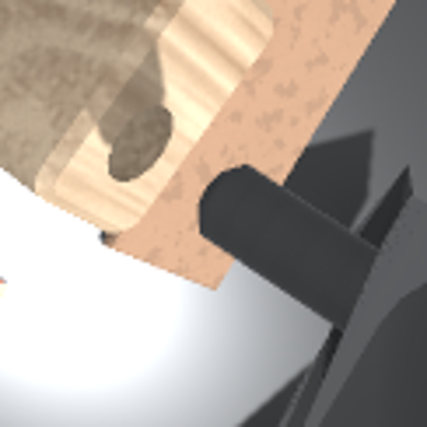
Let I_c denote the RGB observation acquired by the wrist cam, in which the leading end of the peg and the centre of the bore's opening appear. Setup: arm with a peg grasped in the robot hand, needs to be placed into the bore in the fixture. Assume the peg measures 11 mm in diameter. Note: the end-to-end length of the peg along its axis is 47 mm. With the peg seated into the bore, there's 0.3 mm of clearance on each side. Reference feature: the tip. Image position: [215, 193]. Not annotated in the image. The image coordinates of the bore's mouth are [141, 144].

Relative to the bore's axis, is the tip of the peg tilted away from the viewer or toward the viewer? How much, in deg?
Toward, 7°
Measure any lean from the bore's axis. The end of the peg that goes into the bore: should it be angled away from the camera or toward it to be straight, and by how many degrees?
Away from the camera, 7°
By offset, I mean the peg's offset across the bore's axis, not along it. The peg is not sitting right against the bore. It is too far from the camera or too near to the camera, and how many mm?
Too far from the camera, by 1.5 mm.
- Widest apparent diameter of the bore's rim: 89 px
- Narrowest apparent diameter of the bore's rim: 47 px
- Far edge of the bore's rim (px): [159, 157]
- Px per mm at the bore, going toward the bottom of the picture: 7.7
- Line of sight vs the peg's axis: 68°
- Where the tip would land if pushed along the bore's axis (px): [148, 144]
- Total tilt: 7°
